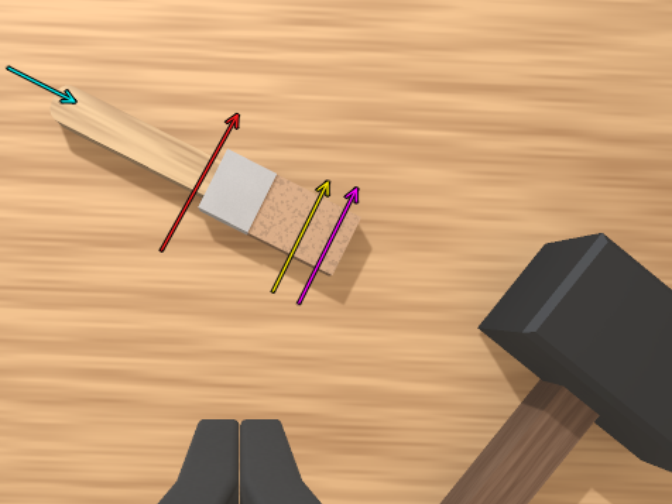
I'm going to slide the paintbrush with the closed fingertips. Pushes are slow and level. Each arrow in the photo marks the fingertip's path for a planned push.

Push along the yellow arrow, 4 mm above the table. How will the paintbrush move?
It slides, and turns counterclockwise by about 30° (seen from above).
